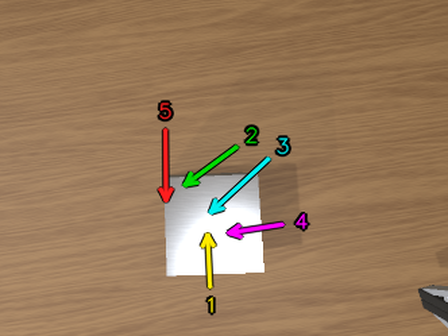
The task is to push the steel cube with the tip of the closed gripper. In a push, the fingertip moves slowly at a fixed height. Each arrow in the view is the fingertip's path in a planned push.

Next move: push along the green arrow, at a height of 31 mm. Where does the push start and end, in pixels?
From (236, 147) to (185, 184)

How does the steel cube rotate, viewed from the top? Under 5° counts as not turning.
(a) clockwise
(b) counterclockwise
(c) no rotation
b
